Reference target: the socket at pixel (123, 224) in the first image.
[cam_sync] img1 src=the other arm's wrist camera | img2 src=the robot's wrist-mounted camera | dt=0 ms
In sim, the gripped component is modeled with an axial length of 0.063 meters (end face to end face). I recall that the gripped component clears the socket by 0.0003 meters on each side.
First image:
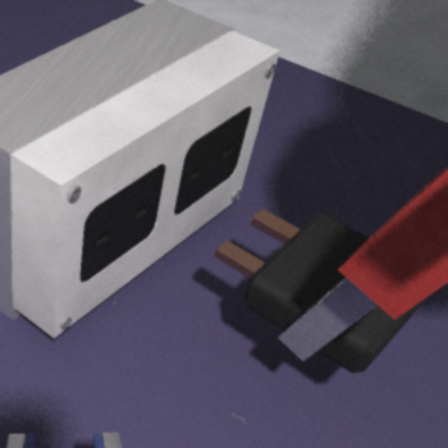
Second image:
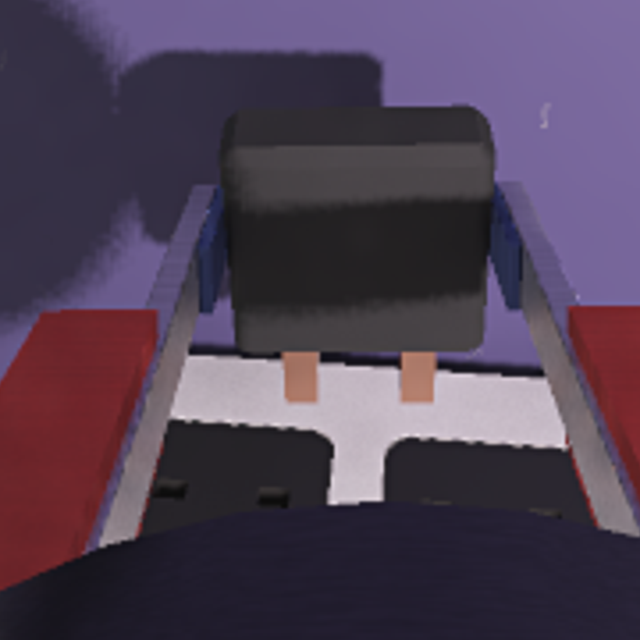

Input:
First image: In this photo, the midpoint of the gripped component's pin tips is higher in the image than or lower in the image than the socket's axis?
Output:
Higher

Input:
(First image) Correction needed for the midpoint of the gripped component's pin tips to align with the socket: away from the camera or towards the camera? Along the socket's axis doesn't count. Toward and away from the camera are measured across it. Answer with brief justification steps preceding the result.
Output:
The first image: tip at (237, 232), socket at (123, 224)
The second image: tip at (359, 396), socket at (490, 515)
Let g be the gap along the axis, d the offset away from the first image's camera, and s the offset downward in the first image
s ≈ -18.9 mm
In the first image it looks 37.0 mm out along the axis: 0.89 g + 0.45 d + 0.02 s = 37.0
In the second image it looks -26.6 mm across the axis (right is positive): -0.79 d + 0.62 s = -26.6
Solving: g = 32.5 mm, d = 18.8 mm
=> Towards

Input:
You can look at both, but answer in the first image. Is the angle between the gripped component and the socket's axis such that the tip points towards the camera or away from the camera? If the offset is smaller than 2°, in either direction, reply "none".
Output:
none

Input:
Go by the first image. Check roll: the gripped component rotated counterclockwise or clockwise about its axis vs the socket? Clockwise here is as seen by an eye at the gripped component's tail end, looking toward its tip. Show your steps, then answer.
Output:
Across its tip, its midline runs from (214, 252) to (260, 211)
Matched to the socket, that would run from (215, 250) to (259, 214)
So it's rolled about 6° counterclockwise
=> Counterclockwise

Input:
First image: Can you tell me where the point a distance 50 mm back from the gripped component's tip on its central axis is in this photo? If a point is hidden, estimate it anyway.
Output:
(363, 304)

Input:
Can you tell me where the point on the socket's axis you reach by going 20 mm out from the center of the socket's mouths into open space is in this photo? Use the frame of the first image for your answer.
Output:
(165, 250)

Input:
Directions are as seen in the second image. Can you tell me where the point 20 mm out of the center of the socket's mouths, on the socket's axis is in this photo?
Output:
(496, 448)

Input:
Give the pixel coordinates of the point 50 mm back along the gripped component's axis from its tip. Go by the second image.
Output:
(357, 190)

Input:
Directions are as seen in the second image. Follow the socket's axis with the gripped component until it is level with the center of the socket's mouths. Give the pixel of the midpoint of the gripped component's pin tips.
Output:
(360, 506)

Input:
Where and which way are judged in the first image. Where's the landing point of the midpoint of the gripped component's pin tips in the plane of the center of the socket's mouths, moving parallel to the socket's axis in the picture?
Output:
(168, 192)

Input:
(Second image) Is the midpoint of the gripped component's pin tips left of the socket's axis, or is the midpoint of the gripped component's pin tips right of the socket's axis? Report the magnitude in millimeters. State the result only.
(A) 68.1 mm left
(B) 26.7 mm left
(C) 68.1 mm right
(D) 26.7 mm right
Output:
B

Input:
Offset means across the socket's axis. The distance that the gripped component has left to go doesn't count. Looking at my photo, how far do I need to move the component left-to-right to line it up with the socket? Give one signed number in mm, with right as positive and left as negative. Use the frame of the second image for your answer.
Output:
+26.7 mm
